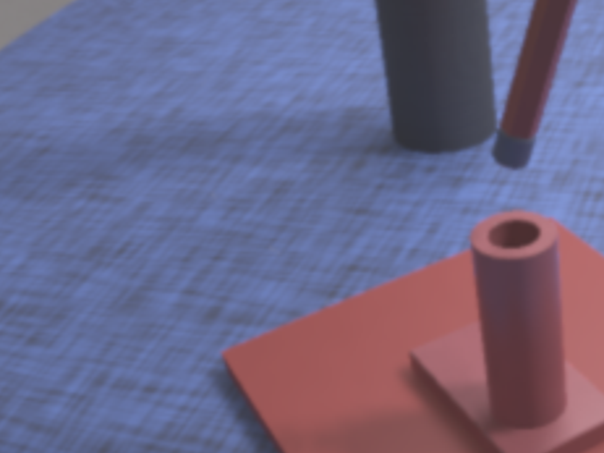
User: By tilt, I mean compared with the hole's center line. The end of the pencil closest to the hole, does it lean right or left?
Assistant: It leans left.
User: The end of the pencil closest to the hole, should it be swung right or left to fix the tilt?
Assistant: It should be swung right.
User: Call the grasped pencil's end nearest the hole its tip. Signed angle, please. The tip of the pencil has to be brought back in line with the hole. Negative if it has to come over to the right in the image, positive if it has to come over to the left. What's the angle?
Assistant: -18°
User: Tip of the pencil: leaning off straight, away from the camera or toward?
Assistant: Away
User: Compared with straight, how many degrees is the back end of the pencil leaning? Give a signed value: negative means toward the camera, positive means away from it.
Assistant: -3°
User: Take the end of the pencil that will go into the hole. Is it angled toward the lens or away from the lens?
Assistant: Away from the lens
